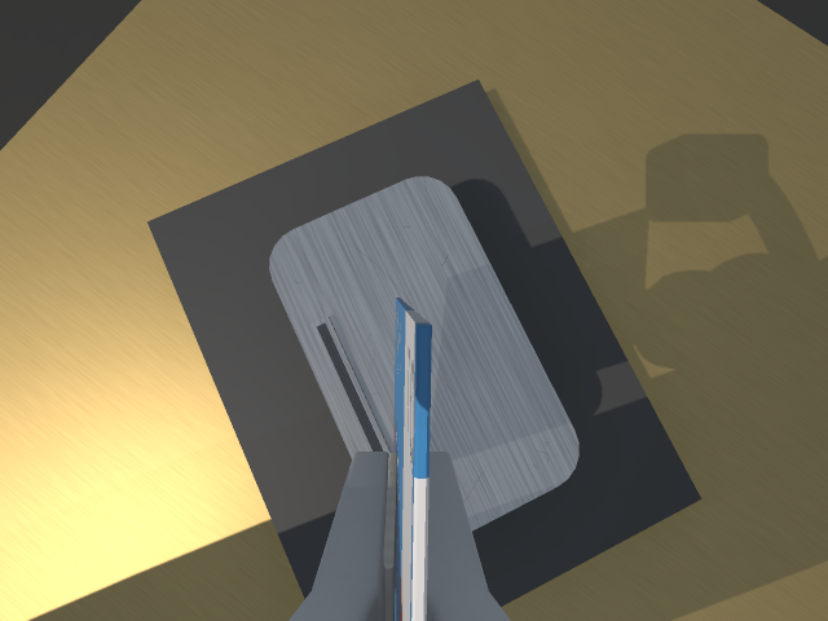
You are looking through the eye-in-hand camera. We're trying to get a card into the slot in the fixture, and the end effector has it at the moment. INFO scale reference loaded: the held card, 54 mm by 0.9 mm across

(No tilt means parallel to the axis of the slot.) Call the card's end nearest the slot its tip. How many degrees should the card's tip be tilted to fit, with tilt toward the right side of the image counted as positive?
2°
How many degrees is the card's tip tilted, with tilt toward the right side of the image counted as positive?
-2°
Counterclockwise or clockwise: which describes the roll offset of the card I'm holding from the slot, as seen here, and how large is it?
Clockwise, 26°.
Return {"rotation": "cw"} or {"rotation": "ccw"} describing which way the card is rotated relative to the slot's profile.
{"rotation": "cw"}
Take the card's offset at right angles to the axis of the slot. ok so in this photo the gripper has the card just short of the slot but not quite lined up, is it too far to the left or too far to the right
too far to the right
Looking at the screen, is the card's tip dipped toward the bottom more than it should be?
No
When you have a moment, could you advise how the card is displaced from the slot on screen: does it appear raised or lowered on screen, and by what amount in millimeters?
Raised, 3.6 mm
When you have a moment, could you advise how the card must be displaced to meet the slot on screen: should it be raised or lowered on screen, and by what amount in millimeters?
Lowered, 3.6 mm
